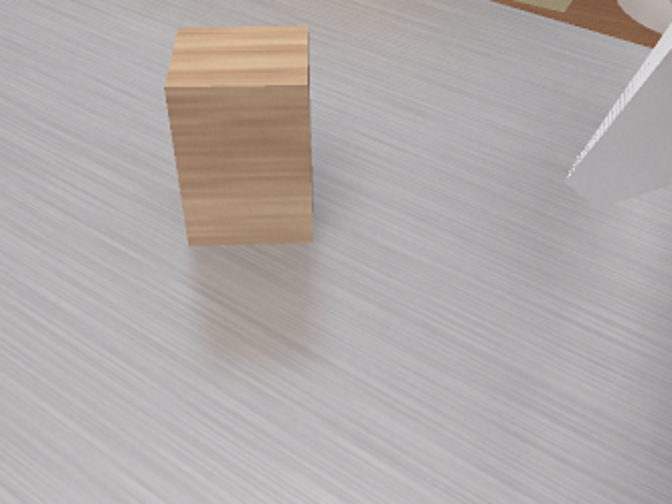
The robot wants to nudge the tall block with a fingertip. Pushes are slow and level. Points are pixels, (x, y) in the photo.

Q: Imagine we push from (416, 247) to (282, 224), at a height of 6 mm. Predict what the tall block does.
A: It slides, and turns clockwise by about 10° (seen from above).
